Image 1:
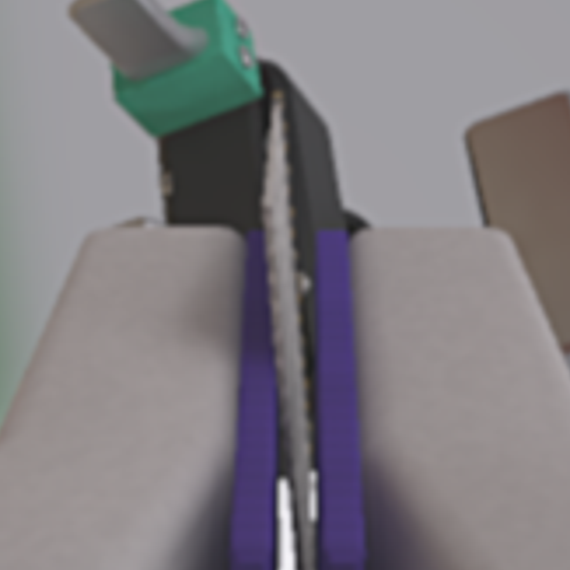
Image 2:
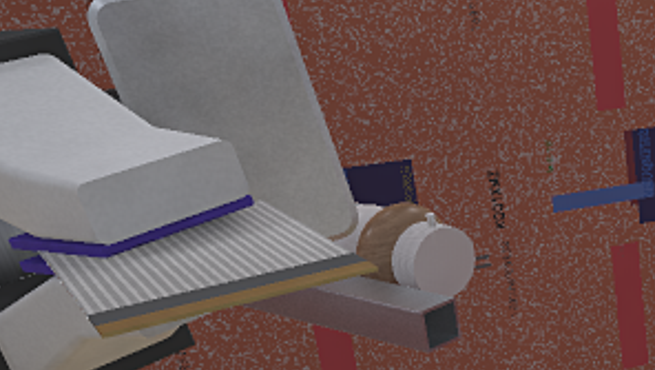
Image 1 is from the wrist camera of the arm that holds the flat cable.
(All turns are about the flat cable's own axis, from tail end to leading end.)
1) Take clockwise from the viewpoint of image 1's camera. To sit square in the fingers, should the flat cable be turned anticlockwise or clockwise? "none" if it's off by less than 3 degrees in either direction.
clockwise

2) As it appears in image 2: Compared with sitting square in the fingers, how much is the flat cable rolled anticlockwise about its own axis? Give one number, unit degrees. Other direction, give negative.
-5

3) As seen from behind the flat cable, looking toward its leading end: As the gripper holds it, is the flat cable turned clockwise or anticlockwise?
anticlockwise

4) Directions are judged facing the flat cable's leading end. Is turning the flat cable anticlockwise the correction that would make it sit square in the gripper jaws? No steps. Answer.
yes
